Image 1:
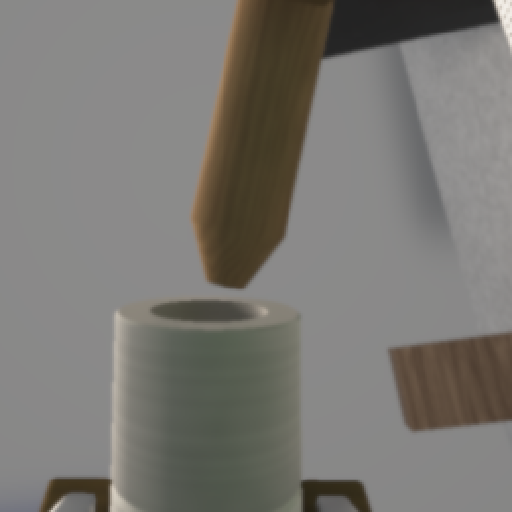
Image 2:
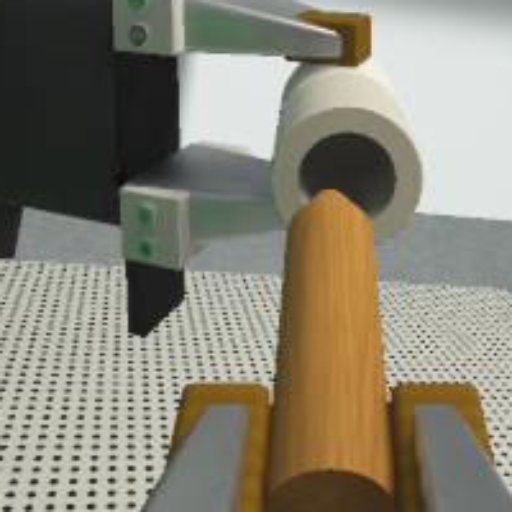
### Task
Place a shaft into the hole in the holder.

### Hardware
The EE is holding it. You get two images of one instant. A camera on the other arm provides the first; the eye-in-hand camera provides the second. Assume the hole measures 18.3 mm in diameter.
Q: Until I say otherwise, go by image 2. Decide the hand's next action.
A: Swing the shaft's tail end 2° right and 12° to the near side, pivoting on its tip. Shift the shaft 3 mm right and 2 mm to the near side. Then guide it straight in.
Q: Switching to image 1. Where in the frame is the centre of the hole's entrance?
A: [208, 310]
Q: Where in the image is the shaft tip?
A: [225, 283]
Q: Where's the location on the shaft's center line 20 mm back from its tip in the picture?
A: [252, 154]
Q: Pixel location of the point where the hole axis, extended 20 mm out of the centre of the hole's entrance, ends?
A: [209, 182]
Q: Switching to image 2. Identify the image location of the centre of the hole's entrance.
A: [346, 180]
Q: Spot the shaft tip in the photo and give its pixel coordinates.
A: [329, 203]
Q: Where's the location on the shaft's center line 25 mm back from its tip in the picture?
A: [330, 309]
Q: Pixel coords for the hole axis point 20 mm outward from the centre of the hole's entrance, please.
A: [352, 230]
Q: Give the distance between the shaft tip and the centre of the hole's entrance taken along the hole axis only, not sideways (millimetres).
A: 4
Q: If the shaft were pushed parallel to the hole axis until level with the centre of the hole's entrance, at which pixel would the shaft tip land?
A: [329, 193]
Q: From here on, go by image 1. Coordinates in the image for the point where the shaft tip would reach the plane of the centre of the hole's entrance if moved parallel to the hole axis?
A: [224, 314]
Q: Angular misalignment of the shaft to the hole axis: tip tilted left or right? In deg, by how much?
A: 12° left
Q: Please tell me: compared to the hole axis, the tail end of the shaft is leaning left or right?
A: right
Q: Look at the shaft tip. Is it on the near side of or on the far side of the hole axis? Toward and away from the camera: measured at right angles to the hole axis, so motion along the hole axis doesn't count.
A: near side
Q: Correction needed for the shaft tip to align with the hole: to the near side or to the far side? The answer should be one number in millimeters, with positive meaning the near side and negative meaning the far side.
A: -3
